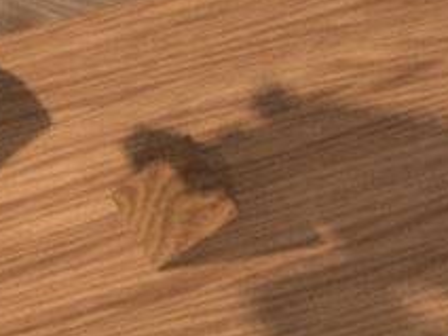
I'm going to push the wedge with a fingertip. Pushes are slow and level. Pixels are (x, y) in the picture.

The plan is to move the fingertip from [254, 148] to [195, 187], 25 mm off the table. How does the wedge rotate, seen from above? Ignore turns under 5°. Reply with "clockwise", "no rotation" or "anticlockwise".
no rotation
